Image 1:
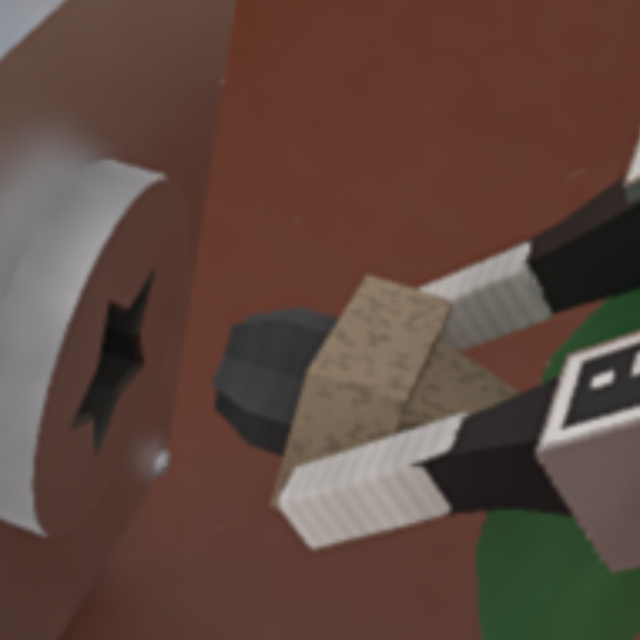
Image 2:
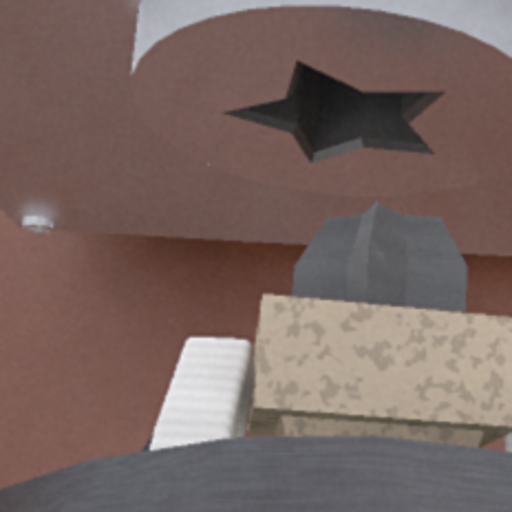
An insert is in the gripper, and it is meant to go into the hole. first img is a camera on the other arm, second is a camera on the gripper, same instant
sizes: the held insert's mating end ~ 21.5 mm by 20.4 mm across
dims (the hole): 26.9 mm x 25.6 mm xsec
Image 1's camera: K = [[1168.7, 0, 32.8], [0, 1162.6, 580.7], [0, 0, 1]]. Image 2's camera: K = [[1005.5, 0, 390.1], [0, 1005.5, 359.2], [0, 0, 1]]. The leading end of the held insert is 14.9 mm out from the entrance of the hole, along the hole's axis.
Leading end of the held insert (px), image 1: (228, 359)
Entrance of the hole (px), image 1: (115, 365)
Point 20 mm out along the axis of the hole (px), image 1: (242, 408)
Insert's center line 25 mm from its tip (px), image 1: (394, 412)
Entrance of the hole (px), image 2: (342, 119)
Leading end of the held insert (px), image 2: (386, 224)
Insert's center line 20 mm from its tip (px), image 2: (378, 377)
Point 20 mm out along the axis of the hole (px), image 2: (332, 264)
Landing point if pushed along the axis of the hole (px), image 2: (392, 115)
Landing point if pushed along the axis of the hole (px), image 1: (134, 329)
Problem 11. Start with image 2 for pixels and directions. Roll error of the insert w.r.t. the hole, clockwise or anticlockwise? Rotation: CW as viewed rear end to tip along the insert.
Clockwise
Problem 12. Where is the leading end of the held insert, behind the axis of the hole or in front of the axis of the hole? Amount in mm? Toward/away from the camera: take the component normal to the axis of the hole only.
In front, 2.2 mm
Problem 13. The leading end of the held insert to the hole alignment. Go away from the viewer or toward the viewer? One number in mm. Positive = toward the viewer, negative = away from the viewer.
-2.2
